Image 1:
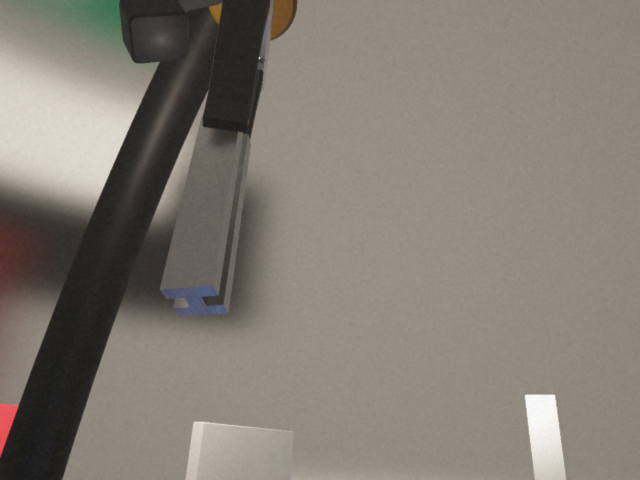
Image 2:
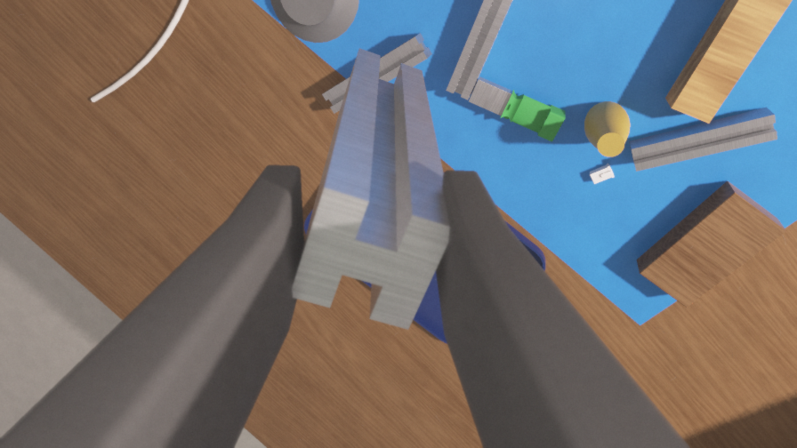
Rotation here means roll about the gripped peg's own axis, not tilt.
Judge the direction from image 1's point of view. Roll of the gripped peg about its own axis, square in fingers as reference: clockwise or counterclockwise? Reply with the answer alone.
Counterclockwise
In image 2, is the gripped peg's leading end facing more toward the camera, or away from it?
Away
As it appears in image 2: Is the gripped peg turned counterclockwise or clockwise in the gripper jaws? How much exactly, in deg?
Clockwise, 17.4°
